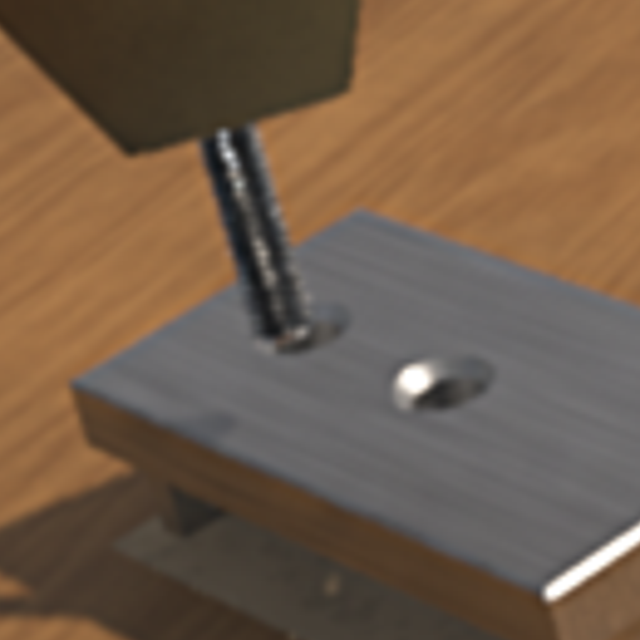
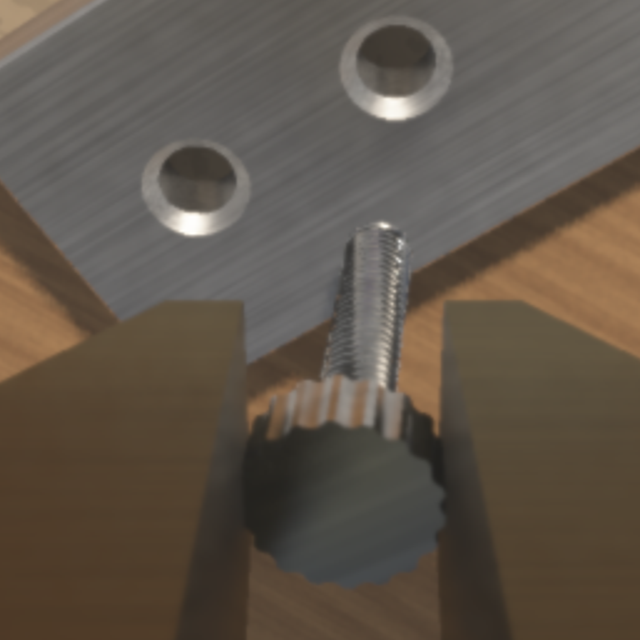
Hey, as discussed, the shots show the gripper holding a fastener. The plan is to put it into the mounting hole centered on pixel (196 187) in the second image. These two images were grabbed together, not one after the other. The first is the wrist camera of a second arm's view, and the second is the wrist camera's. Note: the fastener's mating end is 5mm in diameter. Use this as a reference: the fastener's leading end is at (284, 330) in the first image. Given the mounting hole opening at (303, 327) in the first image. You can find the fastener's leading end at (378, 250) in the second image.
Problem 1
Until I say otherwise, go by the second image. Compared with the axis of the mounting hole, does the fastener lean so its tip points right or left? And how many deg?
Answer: 5.6° right

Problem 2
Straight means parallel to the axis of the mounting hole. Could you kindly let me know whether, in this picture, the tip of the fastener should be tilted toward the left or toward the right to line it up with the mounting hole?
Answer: The tip should be tilted toward the left.

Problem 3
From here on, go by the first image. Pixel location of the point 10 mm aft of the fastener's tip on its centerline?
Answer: (250, 215)

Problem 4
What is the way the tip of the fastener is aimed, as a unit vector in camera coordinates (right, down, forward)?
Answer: [0.27, 0.90, 0.36]

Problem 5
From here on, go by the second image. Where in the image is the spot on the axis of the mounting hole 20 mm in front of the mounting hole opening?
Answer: (169, 337)

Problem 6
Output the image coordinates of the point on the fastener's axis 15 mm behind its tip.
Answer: (359, 375)

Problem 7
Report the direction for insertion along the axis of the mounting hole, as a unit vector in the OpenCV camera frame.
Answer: [0.00, -0.42, 0.91]

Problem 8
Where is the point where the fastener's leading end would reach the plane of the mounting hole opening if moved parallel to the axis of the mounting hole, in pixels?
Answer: (376, 199)

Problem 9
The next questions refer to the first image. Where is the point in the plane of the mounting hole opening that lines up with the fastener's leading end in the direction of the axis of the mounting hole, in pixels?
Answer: (307, 411)
